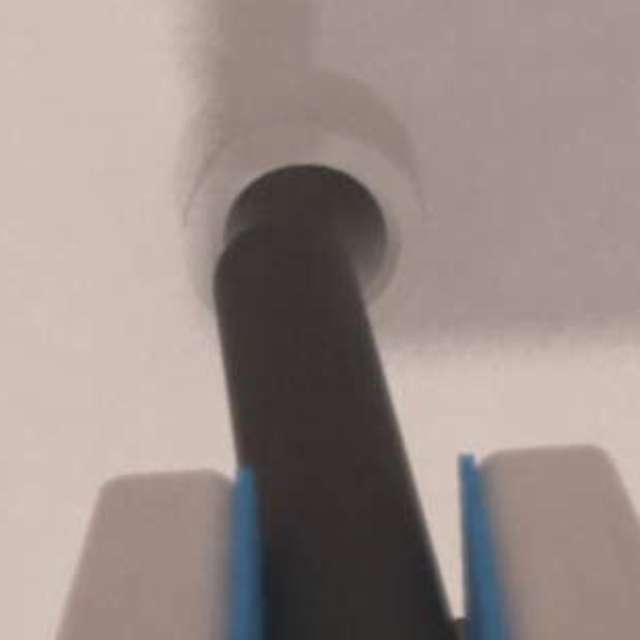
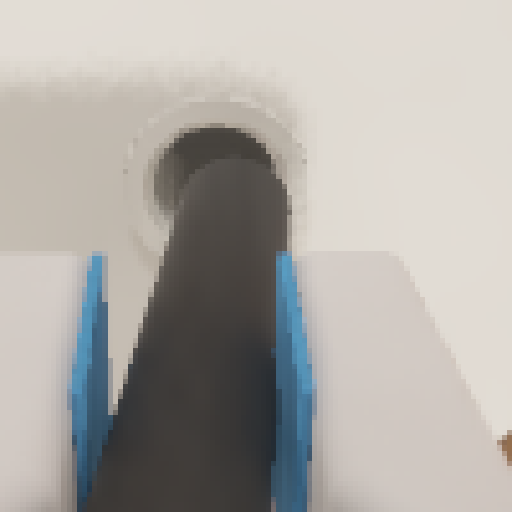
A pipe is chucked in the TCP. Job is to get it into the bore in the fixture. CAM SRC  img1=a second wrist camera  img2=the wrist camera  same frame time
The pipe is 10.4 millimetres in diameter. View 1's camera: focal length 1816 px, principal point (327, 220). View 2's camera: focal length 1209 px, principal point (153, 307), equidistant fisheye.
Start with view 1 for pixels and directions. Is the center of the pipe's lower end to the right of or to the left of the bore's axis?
Left

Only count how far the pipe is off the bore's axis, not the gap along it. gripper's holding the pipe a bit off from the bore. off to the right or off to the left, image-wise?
to the left

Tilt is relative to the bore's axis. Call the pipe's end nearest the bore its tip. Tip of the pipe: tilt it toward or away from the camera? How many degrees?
Away, 3°

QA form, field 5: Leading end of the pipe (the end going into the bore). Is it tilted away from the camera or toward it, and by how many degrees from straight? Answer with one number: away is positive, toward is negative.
-3°

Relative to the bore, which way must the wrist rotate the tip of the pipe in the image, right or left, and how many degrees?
Right, 6 degrees

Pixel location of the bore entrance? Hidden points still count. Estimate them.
(305, 244)

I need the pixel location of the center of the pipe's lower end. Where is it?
(284, 281)

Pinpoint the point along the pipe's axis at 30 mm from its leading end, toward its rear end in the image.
(338, 541)

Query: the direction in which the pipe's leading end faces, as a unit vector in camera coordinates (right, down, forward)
[-0.12, -0.47, 0.87]

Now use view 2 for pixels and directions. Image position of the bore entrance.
(216, 189)

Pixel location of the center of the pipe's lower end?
(235, 209)

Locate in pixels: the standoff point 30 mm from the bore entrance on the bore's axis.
(225, 339)

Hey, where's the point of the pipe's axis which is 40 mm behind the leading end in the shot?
(196, 424)

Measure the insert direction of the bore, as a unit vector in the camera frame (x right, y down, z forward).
[0.02, -0.47, 0.88]

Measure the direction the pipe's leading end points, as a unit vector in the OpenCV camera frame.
[0.12, -0.41, 0.90]

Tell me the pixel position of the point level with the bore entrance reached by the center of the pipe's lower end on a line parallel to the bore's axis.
(233, 187)

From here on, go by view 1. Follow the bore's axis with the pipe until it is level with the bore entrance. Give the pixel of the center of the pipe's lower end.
(284, 247)

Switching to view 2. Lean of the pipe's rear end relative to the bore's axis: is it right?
No

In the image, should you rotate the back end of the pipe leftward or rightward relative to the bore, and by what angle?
Rightward, 5°
